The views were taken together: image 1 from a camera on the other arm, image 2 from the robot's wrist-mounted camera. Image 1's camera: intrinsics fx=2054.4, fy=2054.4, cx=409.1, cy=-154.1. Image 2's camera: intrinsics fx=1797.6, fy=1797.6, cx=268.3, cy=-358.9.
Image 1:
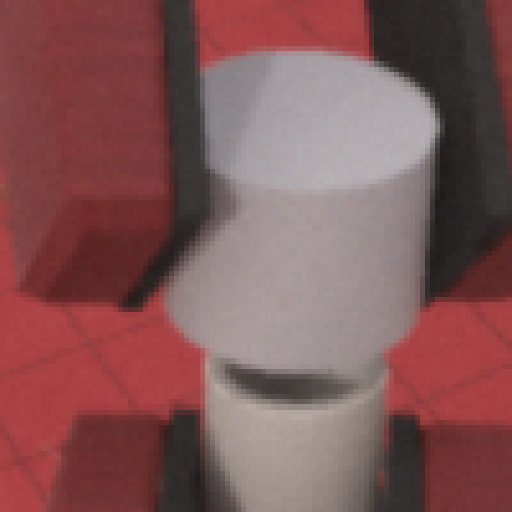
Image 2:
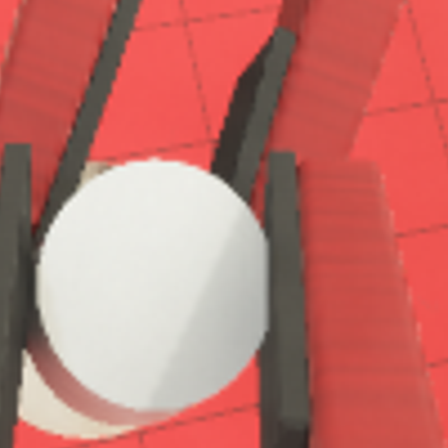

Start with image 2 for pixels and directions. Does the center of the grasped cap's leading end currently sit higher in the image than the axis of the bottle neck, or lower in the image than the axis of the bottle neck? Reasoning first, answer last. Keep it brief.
Leading end at (130, 307), bottle neck at (124, 288)
Gap along the axis ≈ 4.7 mm
Pushed straight on, it lands at (123, 308)
Its miss has a component of 20.0 px toward the bottom of the picture
Scale that way ≈ 12.08 px/mm
Offset = 20.0 / 12.08 = 1.7 mm
So: lower
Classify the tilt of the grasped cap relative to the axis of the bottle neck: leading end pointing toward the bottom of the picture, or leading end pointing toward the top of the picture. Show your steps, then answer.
Leading end at (130, 307)
10 mm back along its center line: (148, 290)
If it were straight, that would be at (145, 305)
The difference has a component of 15.1 px toward the top of the picture
At about 13.2 px/mm, that's 15.1 / 13.2 = 1.1 mm
Its back end leans asin(1.1 / 10) = 6° that way, so its leading end points toward the bottom of the picture
So: down
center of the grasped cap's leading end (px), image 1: (292, 293)
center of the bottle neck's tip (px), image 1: (297, 362)
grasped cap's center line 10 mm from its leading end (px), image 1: (299, 175)
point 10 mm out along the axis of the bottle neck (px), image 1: (302, 237)
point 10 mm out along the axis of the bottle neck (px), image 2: (138, 285)
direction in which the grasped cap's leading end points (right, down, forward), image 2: [-0.21, 0.46, 0.86]
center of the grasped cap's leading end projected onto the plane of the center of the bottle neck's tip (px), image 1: (290, 350)
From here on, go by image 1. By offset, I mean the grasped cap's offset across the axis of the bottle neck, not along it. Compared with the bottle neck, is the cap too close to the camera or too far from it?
Too far
